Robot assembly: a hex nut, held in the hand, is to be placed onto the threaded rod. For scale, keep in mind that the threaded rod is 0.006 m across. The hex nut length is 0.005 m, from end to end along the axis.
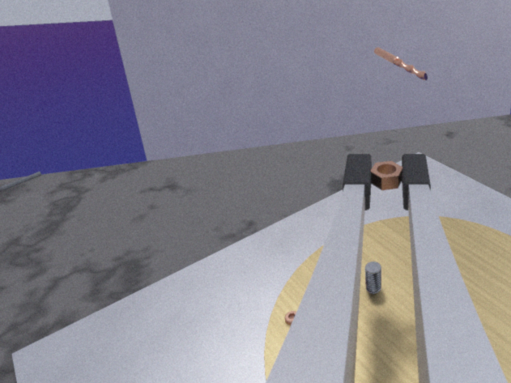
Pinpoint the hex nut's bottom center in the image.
(386, 182)
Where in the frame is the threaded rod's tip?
(373, 266)
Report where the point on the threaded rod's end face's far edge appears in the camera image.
(373, 261)
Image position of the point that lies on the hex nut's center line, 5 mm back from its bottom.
(386, 169)
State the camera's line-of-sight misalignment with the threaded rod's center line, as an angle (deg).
46.4
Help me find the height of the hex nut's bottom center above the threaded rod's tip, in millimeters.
33.3
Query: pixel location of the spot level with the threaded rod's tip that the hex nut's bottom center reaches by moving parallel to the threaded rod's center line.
(386, 259)
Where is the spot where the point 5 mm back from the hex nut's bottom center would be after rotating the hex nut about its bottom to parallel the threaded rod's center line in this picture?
(386, 169)
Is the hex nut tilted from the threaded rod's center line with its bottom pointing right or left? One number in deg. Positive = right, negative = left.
0.0
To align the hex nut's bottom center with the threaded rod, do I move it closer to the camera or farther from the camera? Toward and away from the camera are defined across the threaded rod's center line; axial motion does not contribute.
closer
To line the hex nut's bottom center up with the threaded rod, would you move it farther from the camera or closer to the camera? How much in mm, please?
3.6 mm closer
